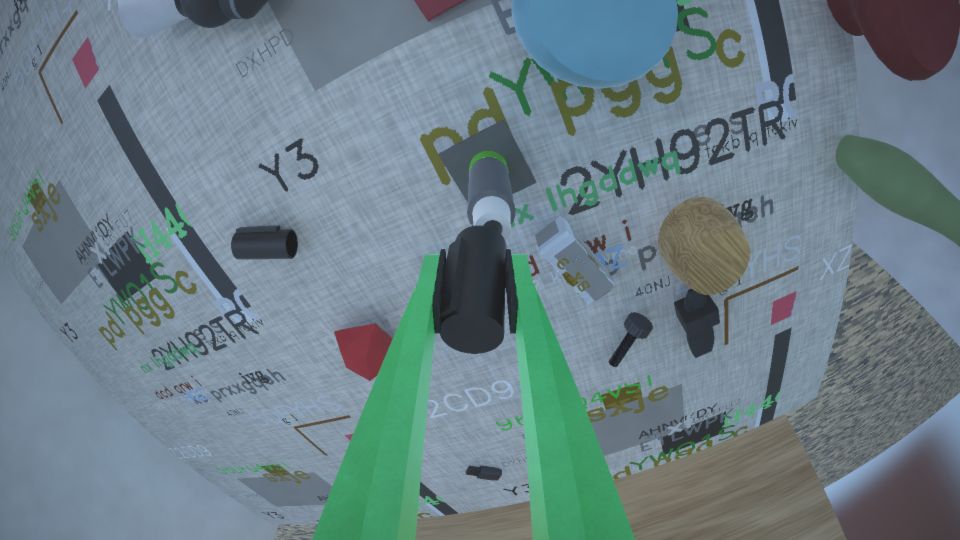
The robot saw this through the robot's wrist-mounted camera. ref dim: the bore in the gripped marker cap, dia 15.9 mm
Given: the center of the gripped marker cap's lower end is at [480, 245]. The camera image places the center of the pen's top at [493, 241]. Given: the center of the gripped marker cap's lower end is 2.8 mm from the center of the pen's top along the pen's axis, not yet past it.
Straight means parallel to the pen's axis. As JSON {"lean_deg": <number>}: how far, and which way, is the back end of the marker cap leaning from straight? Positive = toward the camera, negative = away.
{"lean_deg": -8}

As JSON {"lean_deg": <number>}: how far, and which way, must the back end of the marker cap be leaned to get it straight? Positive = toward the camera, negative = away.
{"lean_deg": 8}

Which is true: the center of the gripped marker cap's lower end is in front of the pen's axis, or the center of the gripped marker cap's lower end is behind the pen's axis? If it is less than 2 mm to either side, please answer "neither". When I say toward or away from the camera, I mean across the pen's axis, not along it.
neither
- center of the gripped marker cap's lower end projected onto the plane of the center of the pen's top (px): [480, 241]
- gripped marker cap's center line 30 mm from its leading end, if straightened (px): [481, 298]
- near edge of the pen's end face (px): [493, 235]
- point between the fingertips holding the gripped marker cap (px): [475, 262]

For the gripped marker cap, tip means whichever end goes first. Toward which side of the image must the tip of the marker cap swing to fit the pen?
Left

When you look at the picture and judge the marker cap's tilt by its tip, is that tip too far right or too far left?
The tip is too far right.
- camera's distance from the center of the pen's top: 14.3 cm
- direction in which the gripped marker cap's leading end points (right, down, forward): [0.07, -0.66, 0.75]
